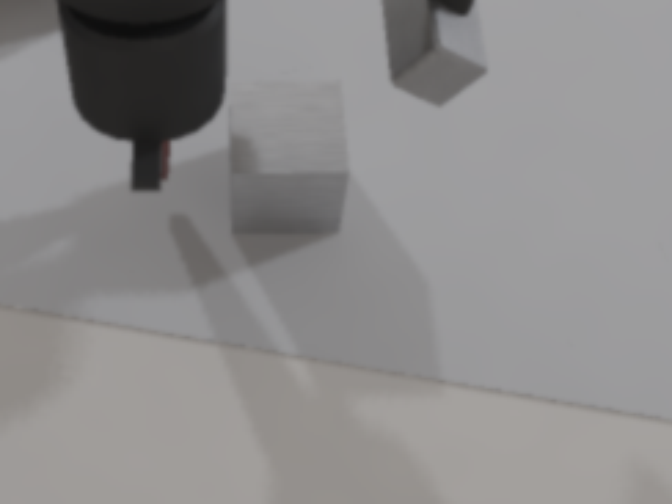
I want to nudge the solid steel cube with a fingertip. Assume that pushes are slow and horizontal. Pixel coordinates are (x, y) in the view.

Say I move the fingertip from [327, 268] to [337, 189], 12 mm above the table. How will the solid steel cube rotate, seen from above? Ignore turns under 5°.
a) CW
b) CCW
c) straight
b
